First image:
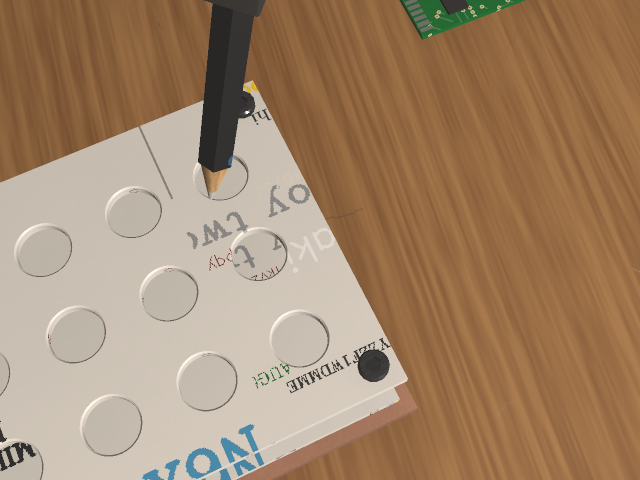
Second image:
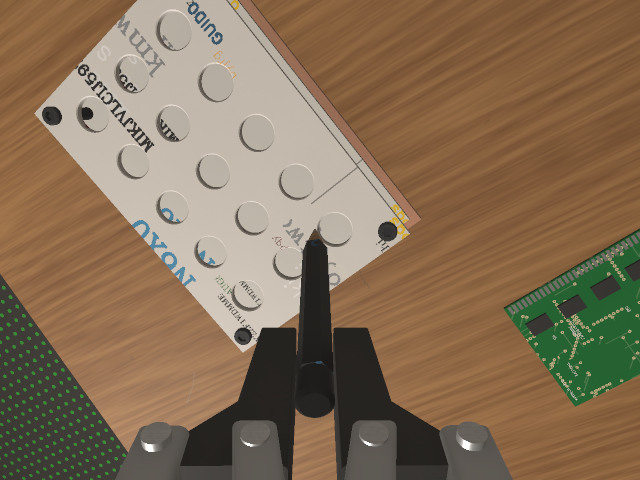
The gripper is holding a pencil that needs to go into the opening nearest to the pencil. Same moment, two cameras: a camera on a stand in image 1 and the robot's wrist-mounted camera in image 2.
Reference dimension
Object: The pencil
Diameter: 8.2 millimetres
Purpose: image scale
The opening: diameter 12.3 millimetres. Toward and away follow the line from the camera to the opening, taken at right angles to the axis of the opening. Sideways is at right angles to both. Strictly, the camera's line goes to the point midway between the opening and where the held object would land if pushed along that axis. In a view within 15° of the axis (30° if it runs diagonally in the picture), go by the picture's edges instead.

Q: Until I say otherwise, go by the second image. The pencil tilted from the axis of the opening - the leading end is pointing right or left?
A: left

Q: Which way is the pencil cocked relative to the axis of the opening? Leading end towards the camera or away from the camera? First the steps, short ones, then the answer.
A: Leading end at x=315, y=229
50 mm back along its center line: x=314, y=302
If it were straight, that would be at x=283, y=279
The difference has a component of 6.3 px away from the camera
At about 3.46 px/mm, that's 6.3 / 3.46 = 1.8 mm
Its back end leans asin(1.8 / 50) = 2° that way, so its leading end points towards the camera
Answer: towards

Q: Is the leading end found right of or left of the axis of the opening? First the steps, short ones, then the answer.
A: Leading end at x=315, y=229, opening at x=334, y=229
Gap along the axis ≈ 1.8 mm
Pushed straight in, it lands at x=315, y=228
Its miss has a component of 17.1 px left
Scale that way ≈ 2.79 px/mm
Offset = 17.1 / 2.79 = 6.1 mm
Answer: left
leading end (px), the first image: x=210, y=197
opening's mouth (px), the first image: x=220, y=174
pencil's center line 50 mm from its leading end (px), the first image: x=228, y=53
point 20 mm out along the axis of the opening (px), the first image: x=211, y=133
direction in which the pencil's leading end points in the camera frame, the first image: [-0.17, 0.48, 0.86]
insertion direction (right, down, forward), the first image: [0.00, 0.37, 0.93]
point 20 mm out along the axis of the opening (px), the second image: x=326, y=245
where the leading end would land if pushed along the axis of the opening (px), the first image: x=211, y=201

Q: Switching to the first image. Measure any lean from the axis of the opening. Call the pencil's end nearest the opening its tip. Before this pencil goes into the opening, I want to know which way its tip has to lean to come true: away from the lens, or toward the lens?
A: Away from the lens
